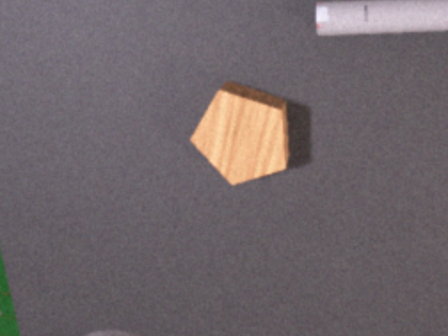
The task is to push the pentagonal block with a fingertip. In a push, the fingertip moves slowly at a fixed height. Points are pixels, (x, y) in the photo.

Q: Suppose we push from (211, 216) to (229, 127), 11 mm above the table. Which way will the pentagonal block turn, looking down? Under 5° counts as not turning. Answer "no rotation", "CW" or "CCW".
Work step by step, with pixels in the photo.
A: In the photo, it goes mostly up.
The center of mass is at (244, 134).
The push's line passes left of the center of mass.
Pushing up, left of the center of mass, turns it clockwise.
Answer: CW
